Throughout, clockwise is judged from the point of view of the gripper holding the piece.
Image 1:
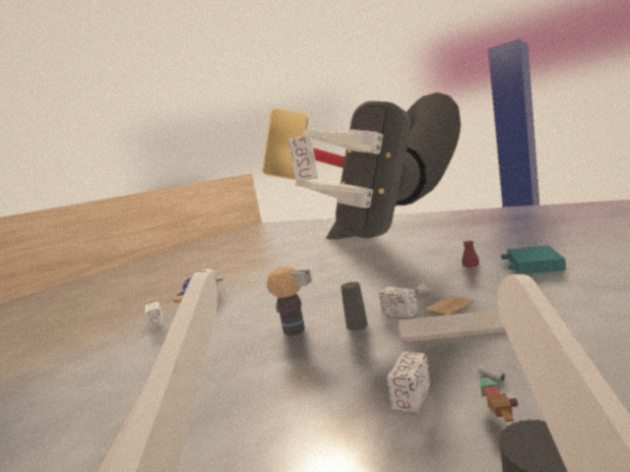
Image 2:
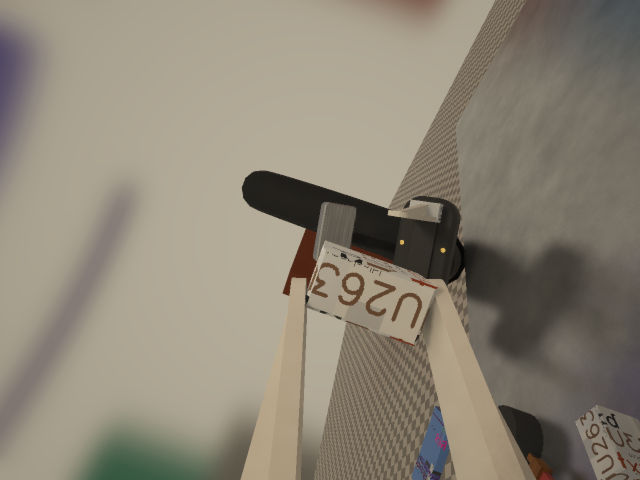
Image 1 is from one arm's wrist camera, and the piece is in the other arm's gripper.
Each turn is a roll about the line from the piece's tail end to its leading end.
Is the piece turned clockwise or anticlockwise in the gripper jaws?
clockwise
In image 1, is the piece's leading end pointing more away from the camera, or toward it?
toward
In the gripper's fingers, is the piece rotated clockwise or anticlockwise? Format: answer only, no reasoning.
clockwise
